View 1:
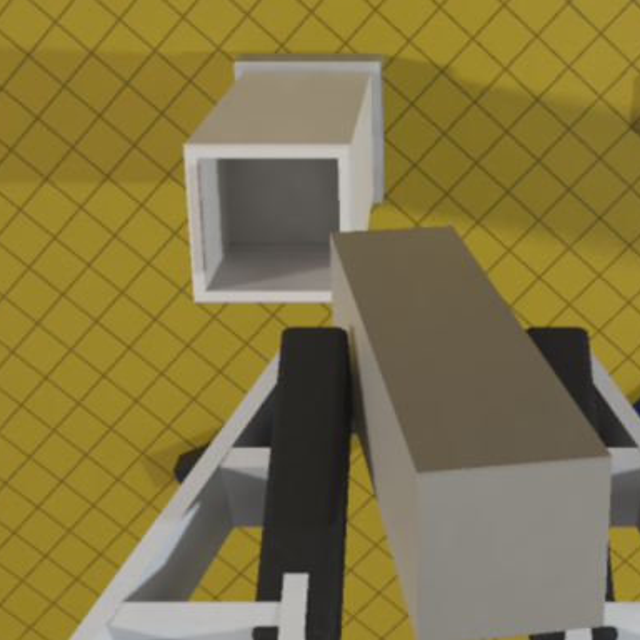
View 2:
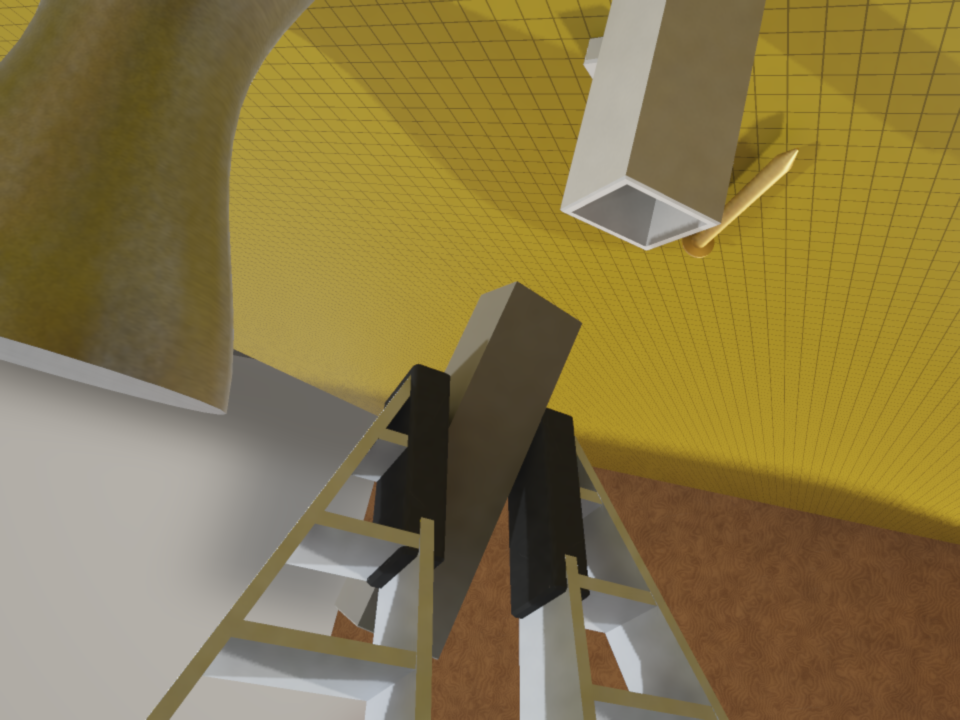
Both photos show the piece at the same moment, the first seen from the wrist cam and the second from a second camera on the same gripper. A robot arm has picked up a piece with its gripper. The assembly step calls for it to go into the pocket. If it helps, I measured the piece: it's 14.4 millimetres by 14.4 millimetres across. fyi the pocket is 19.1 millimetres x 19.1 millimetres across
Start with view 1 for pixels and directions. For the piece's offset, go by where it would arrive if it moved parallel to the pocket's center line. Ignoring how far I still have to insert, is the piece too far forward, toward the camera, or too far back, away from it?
It's too far forward.

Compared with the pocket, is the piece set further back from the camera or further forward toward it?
Further forward

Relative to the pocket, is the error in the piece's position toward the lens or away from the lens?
Toward the lens

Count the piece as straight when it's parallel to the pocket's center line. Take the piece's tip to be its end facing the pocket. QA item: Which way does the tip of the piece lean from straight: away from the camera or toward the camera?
The tip leans 3° away from the camera.

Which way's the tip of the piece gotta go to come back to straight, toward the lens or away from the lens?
Toward

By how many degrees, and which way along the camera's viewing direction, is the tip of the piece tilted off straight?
3° away from the camera

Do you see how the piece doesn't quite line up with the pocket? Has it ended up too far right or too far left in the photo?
It's ended up too far right.

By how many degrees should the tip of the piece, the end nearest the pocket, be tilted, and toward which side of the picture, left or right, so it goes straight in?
10° to the right

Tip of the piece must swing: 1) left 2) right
2
